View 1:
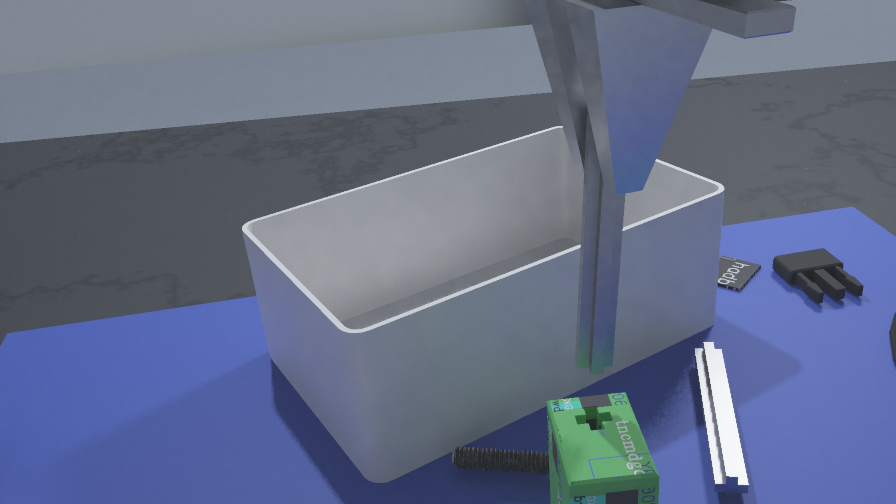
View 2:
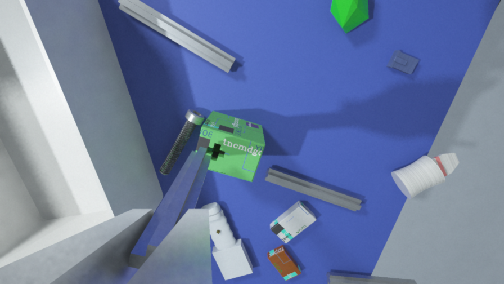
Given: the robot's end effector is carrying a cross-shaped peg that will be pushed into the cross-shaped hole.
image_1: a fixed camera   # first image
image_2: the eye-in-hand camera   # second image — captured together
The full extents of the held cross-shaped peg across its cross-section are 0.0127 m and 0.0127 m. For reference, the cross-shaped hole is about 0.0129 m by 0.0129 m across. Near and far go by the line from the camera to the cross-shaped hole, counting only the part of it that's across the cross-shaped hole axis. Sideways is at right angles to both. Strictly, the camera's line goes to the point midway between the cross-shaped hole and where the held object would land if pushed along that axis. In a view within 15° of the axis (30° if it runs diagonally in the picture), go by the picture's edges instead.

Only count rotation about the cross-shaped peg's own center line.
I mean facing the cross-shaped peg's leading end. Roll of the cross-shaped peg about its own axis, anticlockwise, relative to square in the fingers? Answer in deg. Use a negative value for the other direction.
16.7
